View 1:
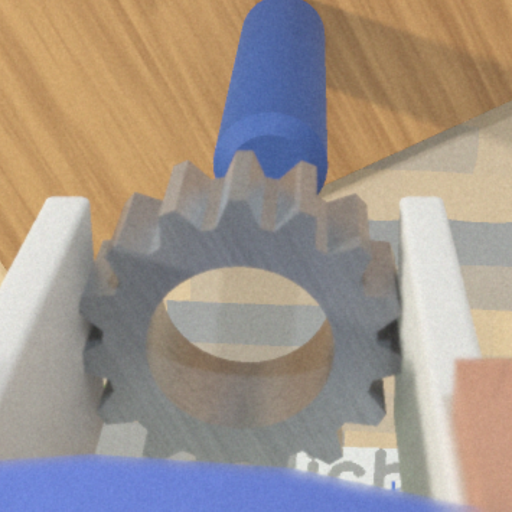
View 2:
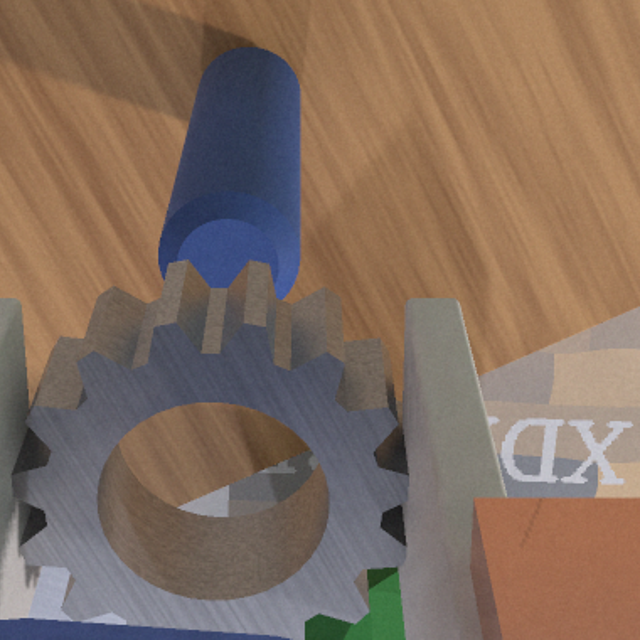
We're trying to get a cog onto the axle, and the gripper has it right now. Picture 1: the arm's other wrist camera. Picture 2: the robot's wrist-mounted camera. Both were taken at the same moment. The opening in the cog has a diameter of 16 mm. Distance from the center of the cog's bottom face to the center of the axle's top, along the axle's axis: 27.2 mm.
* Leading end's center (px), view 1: (247, 289)
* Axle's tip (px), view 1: (269, 172)
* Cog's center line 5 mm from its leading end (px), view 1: (243, 318)
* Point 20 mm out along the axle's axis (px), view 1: (261, 257)
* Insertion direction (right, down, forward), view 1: [0.00, -0.33, 0.94]
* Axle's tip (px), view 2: (228, 266)
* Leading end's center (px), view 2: (221, 427)
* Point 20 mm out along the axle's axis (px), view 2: (214, 371)
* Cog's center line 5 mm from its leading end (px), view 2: (217, 464)
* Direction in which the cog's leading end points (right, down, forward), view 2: [0.00, -0.33, 0.94]
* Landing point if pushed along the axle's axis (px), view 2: (238, 273)
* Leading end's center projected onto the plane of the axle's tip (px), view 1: (261, 166)

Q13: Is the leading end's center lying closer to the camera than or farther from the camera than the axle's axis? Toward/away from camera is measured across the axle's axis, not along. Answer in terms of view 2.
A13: Farther

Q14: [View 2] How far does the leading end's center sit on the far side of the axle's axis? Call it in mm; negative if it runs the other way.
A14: 0.6
